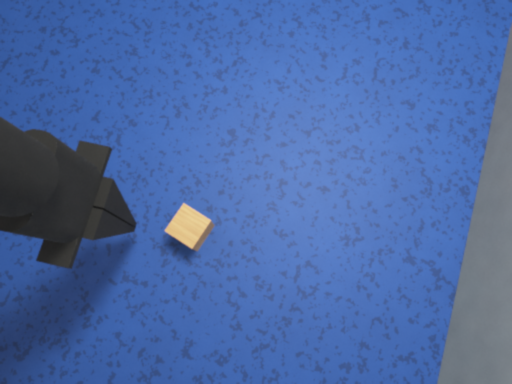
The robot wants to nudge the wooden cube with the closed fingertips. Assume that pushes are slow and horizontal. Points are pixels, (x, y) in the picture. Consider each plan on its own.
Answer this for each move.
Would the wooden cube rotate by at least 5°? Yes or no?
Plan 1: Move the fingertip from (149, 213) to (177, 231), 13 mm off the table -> Yes
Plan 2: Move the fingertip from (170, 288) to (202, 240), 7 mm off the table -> Yes
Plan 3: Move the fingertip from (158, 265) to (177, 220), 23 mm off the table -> Yes
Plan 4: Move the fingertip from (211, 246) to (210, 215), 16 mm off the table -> Yes
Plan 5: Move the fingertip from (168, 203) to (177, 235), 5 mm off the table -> Yes
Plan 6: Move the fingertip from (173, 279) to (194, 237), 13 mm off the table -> Yes
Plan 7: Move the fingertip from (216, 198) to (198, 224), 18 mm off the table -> Yes
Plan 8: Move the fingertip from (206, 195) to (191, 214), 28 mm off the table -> Yes
